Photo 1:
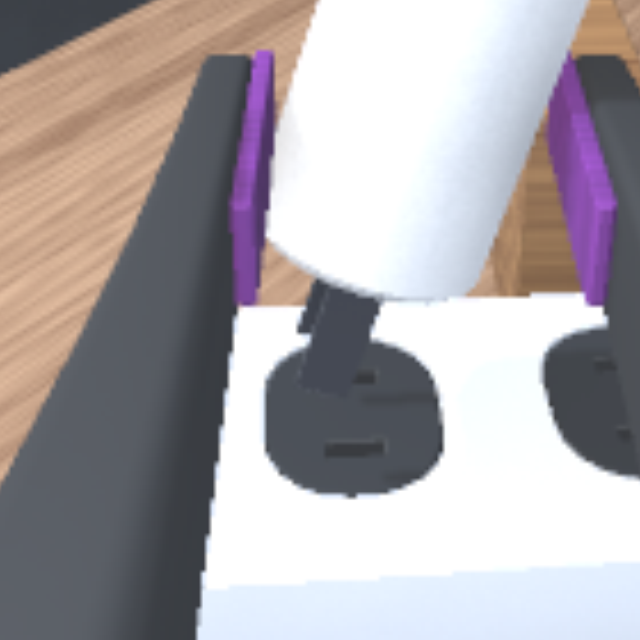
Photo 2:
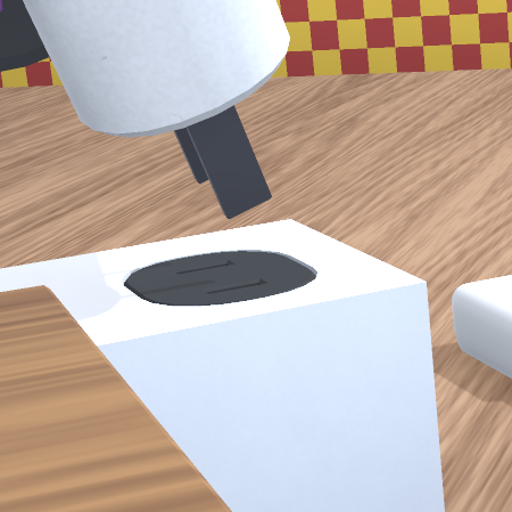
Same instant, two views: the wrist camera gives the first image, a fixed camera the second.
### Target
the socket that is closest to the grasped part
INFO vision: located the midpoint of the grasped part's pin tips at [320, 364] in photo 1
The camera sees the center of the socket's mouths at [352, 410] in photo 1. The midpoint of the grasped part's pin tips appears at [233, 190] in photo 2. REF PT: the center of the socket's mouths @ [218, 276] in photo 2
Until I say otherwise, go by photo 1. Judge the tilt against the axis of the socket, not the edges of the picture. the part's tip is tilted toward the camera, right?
yes
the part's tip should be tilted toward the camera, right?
no
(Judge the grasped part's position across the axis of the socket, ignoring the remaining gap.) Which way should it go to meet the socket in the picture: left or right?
Right
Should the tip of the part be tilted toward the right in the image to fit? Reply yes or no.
yes
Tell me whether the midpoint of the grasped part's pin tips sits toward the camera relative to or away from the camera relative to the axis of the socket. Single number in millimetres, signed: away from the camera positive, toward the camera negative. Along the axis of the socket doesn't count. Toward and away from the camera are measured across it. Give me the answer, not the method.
-3
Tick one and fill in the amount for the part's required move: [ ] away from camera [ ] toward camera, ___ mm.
Away from camera, 3 mm
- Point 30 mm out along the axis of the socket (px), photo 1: [351, 216]
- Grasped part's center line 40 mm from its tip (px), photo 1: [429, 62]
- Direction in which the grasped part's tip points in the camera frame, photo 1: [-0.32, 0.91, 0.28]
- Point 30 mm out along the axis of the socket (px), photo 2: [191, 41]
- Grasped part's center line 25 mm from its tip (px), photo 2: [160, 18]
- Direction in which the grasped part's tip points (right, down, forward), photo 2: [0.27, 0.78, 0.56]
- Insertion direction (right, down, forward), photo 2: [0.07, 0.96, 0.28]
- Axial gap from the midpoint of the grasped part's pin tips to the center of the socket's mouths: 10 mm
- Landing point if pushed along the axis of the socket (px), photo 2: [242, 267]
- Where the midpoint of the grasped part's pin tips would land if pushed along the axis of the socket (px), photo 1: [321, 426]
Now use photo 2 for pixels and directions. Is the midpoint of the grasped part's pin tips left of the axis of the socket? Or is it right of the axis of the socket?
Right
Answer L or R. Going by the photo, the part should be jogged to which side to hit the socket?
L
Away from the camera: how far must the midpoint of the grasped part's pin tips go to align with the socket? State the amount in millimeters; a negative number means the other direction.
-4
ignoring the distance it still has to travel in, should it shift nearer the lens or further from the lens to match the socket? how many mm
nearer the lens, 4 mm
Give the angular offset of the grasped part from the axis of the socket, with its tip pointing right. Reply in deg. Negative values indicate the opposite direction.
15
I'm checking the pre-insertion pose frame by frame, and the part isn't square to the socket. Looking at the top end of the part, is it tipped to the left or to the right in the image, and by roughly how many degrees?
To the left, about 15°
